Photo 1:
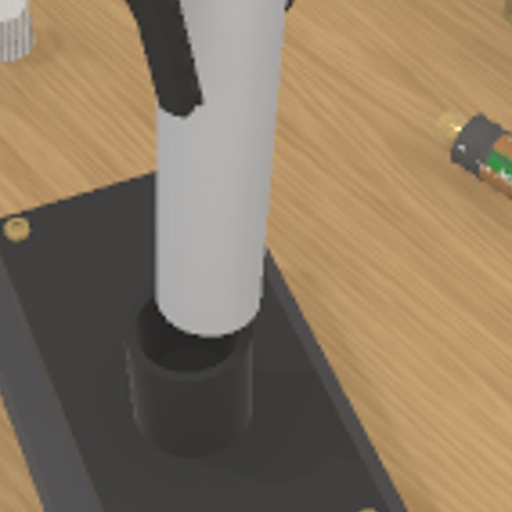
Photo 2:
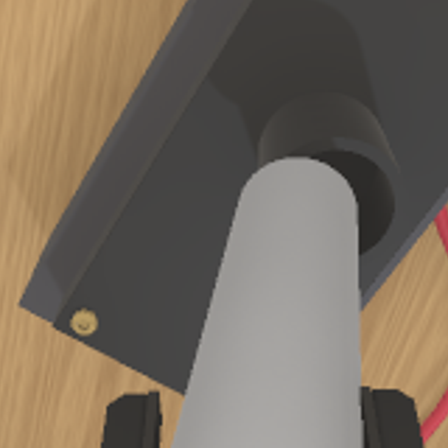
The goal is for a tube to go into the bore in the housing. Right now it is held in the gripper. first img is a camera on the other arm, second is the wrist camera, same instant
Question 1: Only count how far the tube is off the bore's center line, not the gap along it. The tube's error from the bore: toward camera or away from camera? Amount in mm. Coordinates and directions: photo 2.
Toward camera, 1.5 mm.

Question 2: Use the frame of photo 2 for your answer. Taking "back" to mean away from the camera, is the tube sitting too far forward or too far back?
too far forward

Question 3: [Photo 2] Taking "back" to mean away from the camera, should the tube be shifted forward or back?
back

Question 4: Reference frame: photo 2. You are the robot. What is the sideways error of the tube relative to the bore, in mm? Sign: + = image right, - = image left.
-6.3 mm

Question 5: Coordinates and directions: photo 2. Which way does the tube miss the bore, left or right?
left

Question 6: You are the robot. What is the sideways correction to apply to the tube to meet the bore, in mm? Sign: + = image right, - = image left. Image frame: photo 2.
+6.3 mm

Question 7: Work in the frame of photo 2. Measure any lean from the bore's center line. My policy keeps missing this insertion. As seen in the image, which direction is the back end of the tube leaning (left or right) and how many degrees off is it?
Left, 6 degrees
